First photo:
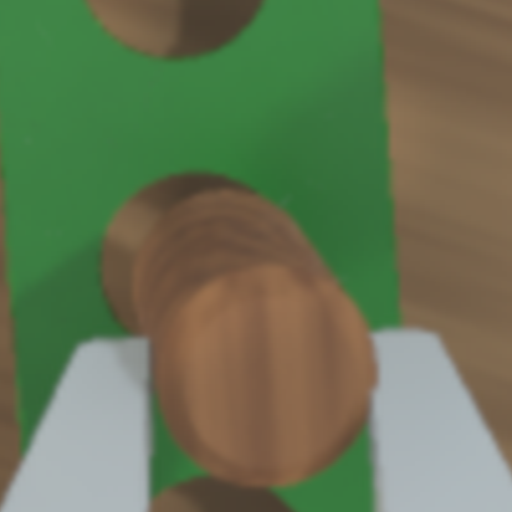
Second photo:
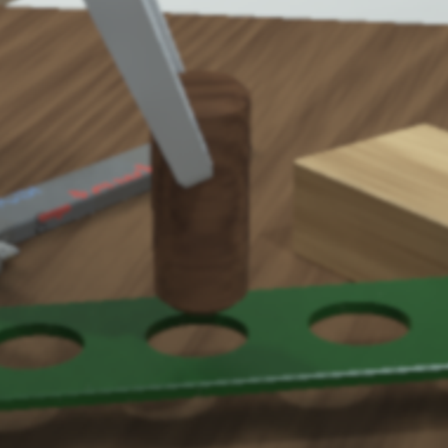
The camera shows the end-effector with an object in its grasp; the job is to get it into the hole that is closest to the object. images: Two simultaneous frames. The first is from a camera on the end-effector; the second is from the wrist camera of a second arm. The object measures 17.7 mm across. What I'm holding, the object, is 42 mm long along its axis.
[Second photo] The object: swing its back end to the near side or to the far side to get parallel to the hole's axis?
far side

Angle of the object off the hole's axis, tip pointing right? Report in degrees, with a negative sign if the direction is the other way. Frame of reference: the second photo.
-1

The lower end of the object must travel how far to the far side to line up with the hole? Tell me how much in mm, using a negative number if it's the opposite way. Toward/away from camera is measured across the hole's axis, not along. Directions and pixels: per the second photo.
2.7

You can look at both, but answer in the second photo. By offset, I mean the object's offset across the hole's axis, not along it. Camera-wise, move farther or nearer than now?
Farther
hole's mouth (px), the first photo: [196, 268]
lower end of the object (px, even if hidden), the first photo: [222, 277]
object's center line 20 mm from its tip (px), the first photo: [243, 322]
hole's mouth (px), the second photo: [196, 334]
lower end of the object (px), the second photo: [201, 296]
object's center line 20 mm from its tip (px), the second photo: [200, 199]
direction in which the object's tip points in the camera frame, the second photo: [0.03, 0.82, 0.58]
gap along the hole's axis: 9.1 mm
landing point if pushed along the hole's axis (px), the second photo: [202, 340]
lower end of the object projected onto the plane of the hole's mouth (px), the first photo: [223, 258]
